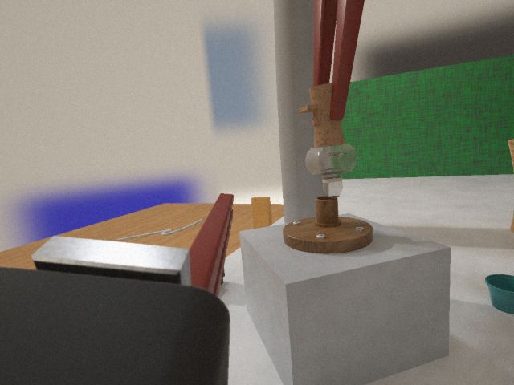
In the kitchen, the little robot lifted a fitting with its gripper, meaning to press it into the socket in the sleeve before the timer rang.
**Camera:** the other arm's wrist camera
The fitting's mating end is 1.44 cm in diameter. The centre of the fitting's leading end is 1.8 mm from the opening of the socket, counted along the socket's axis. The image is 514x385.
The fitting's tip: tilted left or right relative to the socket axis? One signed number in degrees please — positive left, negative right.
-2

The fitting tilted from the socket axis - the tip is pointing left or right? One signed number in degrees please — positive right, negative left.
2

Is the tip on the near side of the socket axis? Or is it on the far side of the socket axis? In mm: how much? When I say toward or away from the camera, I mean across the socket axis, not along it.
Can't tell exactly from this view: probably between 11.0 mm to the near side and 6.0 mm to the far side. A closer look or another angle would help.

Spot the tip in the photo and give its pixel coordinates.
[333, 196]

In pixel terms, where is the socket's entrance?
[326, 197]

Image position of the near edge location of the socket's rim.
[326, 199]

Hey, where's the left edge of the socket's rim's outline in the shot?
[317, 198]

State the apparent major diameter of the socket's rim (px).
19

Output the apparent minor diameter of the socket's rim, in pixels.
3

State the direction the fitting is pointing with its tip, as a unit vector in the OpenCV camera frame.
[0.12, 0.99, 0.11]

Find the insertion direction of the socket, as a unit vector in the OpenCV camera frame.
[0.09, 0.98, 0.16]

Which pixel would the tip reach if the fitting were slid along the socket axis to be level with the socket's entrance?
[333, 198]

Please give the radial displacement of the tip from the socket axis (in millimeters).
7.8
